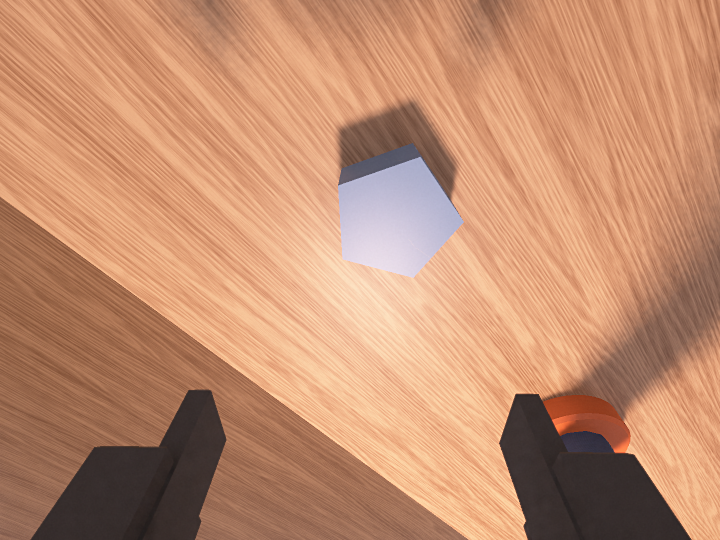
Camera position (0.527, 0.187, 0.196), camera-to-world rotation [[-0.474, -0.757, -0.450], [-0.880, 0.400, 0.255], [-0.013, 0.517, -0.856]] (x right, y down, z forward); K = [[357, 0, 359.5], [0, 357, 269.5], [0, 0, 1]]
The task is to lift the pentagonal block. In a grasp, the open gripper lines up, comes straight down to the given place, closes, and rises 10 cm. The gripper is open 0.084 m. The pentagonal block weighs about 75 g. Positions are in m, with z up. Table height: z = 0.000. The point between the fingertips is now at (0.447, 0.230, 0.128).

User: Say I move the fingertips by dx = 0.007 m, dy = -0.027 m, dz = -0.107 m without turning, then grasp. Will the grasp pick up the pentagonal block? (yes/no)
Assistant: yes

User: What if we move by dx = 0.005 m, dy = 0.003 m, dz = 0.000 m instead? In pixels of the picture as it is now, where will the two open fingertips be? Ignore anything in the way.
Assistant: (200, 405) and (488, 409)

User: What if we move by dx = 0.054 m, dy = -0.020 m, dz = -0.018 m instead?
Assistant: (169, 208) and (496, 210)
